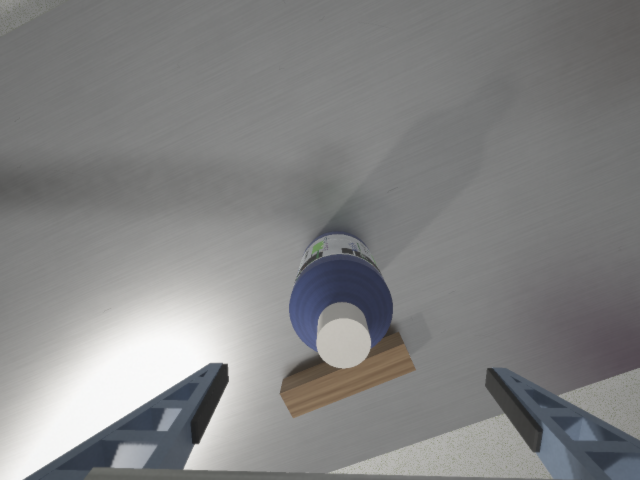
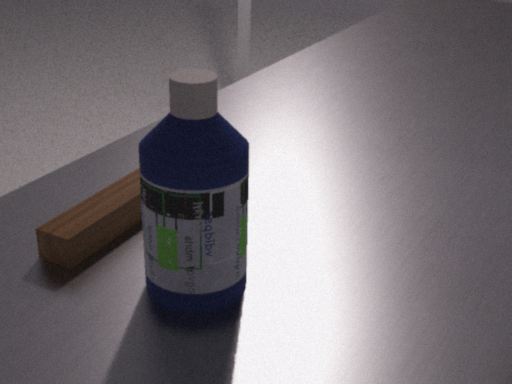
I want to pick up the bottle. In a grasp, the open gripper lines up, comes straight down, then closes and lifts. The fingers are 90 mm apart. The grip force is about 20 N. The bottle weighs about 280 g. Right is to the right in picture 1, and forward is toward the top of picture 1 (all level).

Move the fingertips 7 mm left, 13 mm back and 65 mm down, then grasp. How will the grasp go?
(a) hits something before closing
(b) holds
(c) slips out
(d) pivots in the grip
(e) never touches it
b

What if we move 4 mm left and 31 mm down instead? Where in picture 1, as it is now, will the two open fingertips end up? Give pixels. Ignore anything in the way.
(241, 330) and (444, 333)

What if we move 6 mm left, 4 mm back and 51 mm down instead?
(247, 319) and (426, 322)
